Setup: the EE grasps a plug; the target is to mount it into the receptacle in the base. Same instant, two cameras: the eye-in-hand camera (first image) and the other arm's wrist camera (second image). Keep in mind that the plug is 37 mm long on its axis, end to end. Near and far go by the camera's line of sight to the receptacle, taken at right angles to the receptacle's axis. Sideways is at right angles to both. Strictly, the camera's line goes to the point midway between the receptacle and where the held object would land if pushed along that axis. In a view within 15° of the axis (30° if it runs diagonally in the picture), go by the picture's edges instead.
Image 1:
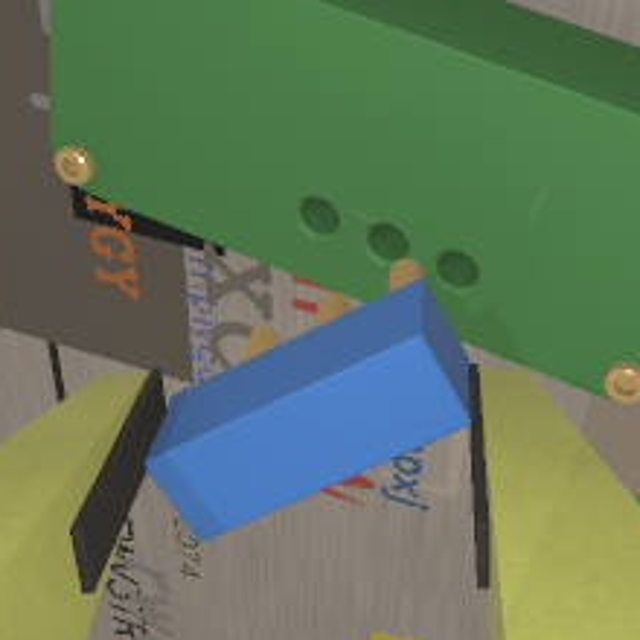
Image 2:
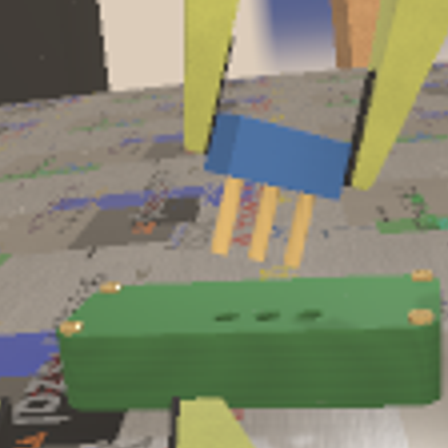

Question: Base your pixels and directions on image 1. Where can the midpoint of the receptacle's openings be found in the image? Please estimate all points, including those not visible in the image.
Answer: (385, 244)
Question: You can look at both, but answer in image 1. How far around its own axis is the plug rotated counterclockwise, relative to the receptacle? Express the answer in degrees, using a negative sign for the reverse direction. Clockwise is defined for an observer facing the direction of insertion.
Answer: 42
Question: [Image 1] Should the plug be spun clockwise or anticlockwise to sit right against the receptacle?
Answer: clockwise
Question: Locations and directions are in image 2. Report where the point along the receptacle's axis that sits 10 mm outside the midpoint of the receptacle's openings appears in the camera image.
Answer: (263, 281)
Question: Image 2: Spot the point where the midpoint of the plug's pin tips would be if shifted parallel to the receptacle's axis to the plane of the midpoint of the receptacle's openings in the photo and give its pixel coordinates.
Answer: (261, 317)
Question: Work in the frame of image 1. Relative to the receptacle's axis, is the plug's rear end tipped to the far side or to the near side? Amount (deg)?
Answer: Near side, 18 degrees
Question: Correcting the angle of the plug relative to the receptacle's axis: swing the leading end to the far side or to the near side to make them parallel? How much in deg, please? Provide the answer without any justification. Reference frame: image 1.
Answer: Near side, 18 degrees
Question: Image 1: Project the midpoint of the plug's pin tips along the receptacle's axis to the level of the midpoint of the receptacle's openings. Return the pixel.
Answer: (376, 250)
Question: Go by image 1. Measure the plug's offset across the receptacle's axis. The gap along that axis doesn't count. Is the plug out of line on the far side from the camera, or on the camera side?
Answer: On the far side from the camera, 1.9 mm.
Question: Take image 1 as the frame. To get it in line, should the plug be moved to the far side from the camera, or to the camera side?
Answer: To the camera side, 1.9 mm.
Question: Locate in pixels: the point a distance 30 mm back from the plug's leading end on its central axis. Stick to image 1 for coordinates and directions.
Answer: (312, 413)
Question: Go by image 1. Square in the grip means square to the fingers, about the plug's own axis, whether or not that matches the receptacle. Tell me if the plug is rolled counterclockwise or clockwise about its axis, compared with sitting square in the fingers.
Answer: Counterclockwise
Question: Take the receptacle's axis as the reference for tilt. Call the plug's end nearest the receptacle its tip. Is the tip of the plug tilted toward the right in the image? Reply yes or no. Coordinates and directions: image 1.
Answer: no
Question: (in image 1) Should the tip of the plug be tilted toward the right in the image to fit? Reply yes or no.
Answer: yes
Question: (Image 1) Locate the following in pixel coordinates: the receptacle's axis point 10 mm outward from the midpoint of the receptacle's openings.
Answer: (361, 277)
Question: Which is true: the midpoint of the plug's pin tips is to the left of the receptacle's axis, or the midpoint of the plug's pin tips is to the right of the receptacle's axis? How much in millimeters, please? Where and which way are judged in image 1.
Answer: Left, 0.6 mm
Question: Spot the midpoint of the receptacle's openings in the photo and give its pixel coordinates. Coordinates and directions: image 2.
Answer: (266, 315)
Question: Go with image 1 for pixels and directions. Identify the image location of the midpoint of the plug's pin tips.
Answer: (334, 307)
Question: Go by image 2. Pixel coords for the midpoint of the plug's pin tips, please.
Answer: (255, 259)
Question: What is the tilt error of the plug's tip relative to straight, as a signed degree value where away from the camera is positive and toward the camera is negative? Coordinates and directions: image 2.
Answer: -10°
